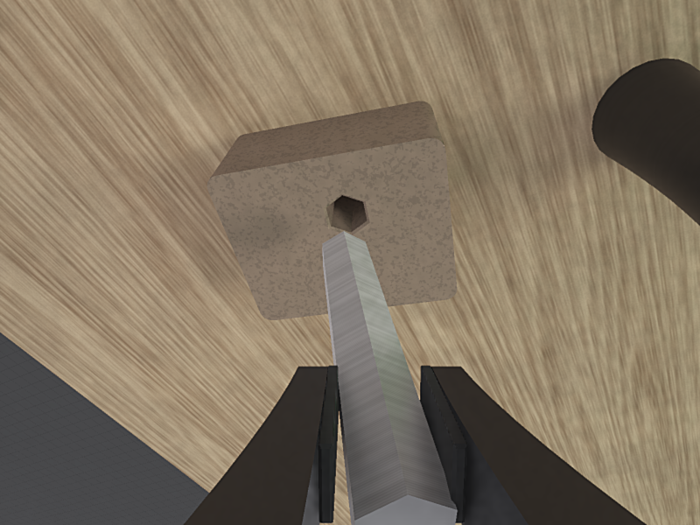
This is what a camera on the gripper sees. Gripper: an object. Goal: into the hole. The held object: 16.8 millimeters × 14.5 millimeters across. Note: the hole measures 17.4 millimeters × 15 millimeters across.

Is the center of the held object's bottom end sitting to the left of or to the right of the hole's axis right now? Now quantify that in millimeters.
0.5 mm right
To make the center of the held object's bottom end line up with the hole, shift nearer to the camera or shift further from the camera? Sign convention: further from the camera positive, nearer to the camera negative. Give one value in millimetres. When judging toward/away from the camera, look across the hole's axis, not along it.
+2.5
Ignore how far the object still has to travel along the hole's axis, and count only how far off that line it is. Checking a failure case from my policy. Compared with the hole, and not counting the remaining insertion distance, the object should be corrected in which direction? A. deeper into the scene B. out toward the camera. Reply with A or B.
A
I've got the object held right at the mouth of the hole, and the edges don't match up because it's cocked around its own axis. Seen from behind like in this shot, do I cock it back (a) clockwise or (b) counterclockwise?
b
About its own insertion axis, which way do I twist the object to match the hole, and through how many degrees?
Counterclockwise, through 11 degrees.
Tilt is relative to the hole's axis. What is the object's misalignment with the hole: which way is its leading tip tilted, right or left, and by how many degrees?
Left, 7 degrees
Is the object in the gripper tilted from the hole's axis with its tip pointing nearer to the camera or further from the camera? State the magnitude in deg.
11° further
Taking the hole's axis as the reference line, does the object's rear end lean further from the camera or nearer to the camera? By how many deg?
11° nearer
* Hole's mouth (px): (346, 215)
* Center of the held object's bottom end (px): (344, 254)
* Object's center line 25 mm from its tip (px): (351, 289)
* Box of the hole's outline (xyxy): [326, 197, 366, 232]
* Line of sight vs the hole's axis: 30°
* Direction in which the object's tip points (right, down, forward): [-0.10, -0.43, 0.90]
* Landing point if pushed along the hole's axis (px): (348, 210)
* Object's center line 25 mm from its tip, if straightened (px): (339, 303)
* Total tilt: 14°
